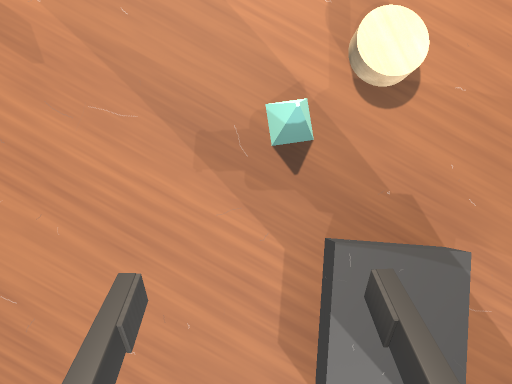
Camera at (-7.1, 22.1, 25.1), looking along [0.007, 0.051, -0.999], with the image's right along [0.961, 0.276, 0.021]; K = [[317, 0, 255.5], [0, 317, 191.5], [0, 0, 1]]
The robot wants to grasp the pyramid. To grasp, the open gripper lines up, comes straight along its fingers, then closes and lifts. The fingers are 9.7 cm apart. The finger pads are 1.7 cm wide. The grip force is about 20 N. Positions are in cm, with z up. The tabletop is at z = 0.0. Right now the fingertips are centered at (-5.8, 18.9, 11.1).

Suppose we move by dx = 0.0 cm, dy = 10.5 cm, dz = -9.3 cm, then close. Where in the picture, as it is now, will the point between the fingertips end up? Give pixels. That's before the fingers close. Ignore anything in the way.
(292, 117)

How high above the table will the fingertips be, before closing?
1.8 cm

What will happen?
It's held firmly, and lifts cleanly.

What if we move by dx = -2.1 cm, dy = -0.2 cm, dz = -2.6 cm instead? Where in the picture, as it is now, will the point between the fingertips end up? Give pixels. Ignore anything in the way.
(216, 265)

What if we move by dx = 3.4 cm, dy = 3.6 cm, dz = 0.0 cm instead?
(353, 226)

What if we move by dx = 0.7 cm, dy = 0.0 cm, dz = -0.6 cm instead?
(271, 285)

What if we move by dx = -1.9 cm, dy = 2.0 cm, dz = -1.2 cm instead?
(230, 227)

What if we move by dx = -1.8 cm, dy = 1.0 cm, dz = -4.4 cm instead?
(229, 240)

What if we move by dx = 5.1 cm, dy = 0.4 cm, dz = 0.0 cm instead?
(372, 307)

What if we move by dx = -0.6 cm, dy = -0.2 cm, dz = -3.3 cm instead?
(243, 271)

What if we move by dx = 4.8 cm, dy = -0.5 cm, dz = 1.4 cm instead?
(371, 339)
